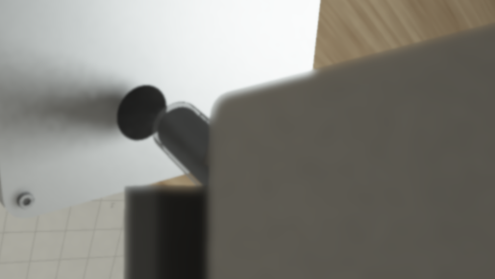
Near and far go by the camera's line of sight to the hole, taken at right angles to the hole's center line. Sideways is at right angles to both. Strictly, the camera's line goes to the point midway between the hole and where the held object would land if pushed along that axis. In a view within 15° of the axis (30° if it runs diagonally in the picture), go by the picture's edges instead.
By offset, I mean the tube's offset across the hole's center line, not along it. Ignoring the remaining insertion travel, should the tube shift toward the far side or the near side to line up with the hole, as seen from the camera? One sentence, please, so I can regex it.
It should shift toward the near side.

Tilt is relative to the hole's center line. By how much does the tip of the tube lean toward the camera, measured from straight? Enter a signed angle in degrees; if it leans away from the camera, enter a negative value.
-4°

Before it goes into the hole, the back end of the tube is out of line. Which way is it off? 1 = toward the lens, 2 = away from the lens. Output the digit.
1

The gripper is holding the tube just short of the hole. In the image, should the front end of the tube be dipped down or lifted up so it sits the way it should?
down

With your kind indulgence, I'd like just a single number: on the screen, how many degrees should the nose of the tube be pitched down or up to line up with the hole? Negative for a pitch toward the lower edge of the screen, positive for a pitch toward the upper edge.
-7°
